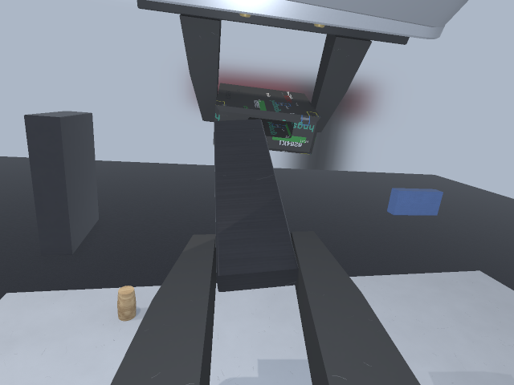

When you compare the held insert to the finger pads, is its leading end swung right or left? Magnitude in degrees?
4 degrees left

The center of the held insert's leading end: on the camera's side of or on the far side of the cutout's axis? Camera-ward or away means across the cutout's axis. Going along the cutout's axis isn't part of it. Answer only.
camera's side

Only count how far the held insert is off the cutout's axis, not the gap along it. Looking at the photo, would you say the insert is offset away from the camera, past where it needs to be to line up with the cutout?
No

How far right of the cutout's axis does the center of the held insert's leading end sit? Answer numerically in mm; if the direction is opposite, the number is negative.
-17

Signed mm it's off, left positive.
17 mm

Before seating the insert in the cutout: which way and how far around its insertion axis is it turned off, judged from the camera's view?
counterclockwise 8°

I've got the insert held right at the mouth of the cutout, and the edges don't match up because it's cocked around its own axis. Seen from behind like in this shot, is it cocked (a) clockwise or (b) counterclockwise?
b

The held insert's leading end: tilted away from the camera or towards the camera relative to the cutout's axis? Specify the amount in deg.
10 degrees towards

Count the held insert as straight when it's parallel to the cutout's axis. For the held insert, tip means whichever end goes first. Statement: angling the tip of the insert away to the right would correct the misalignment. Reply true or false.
true

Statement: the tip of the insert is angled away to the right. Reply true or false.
false
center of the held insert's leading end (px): (238, 127)
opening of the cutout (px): (270, 128)
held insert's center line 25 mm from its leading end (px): (241, 155)
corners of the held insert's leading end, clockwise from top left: (213, 121), (261, 119), (261, 134), (215, 136)
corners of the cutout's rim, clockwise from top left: (248, 116), (294, 122), (291, 138), (246, 133)
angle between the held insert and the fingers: 9 degrees
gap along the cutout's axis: 3 mm
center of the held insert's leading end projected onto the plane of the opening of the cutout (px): (238, 125)
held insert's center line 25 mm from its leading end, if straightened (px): (238, 147)
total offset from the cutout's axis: 17 mm
